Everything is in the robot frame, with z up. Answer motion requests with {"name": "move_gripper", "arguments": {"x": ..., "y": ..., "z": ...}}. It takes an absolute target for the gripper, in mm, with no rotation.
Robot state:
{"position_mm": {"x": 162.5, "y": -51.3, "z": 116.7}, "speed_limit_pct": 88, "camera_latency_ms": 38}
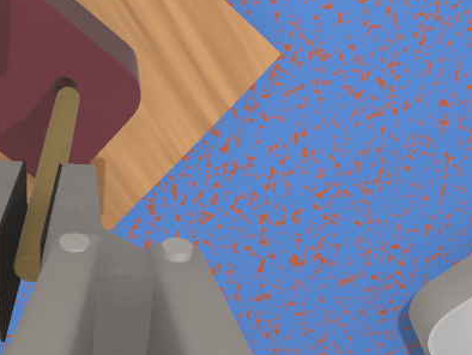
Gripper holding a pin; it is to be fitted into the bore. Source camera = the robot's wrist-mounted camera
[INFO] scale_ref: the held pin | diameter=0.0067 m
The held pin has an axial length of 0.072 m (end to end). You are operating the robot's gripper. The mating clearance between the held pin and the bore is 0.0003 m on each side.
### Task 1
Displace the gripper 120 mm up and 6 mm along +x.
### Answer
{"name": "move_gripper", "arguments": {"x": 168.5, "y": -51.3, "z": 236.7}}

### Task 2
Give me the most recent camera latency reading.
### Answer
38 ms
